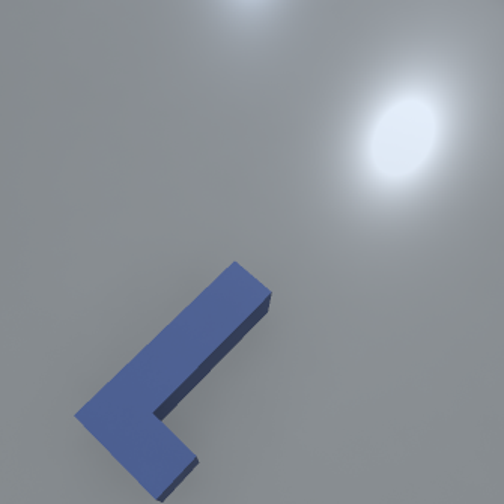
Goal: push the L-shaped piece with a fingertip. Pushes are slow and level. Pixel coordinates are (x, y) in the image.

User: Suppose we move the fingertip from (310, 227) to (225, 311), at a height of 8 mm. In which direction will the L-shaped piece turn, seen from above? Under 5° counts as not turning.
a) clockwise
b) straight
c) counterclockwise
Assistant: b
